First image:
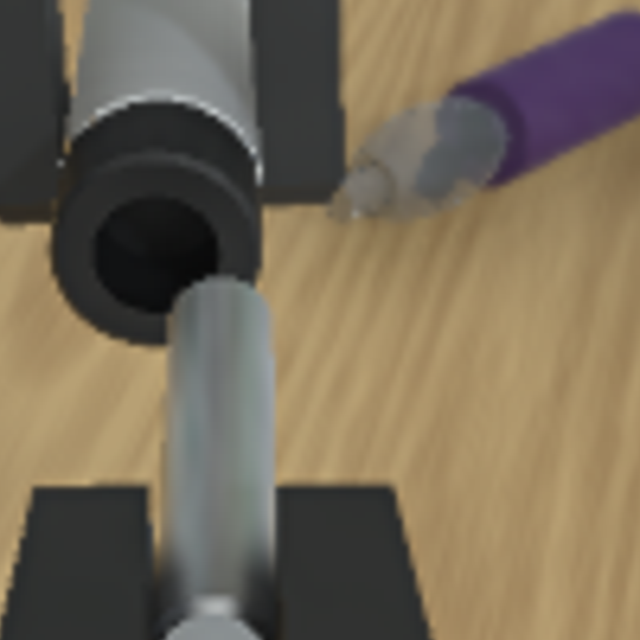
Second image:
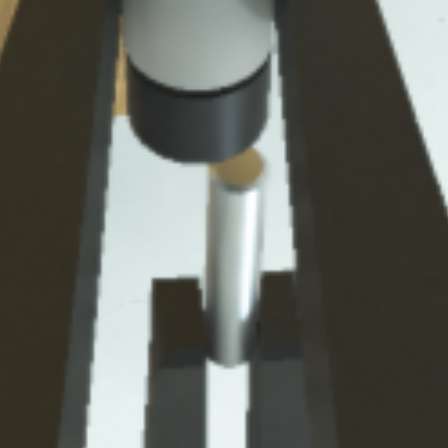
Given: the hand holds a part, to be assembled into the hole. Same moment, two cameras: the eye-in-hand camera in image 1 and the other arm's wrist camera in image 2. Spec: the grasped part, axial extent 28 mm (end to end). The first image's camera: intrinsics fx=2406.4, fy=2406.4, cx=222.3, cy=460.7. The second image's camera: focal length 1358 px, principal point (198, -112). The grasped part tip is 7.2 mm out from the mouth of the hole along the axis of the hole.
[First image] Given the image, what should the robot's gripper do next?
Shift the part 3.4 mm to the left. Then slide it straight in.
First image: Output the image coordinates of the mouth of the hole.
(156, 255)
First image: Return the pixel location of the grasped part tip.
(221, 319)
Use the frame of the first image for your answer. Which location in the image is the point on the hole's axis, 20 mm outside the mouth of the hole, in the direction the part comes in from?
(145, 441)
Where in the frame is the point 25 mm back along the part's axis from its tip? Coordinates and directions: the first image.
(213, 607)
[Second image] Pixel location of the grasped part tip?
(238, 164)
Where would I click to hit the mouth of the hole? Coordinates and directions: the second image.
(198, 111)
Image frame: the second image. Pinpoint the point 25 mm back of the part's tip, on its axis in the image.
(230, 327)
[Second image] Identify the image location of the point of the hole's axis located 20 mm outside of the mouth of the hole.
(198, 261)
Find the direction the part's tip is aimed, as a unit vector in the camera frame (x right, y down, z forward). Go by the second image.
[0.01, -0.75, -0.67]
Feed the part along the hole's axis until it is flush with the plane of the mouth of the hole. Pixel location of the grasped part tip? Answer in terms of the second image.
(240, 107)
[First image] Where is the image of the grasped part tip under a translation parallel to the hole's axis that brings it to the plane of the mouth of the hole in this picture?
(221, 258)
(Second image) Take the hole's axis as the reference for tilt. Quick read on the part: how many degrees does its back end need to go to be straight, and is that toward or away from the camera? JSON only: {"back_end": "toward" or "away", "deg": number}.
{"back_end": "toward", "deg": 1.6}
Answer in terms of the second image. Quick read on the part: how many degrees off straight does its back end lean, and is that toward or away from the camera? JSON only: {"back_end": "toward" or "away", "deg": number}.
{"back_end": "away", "deg": 1.6}
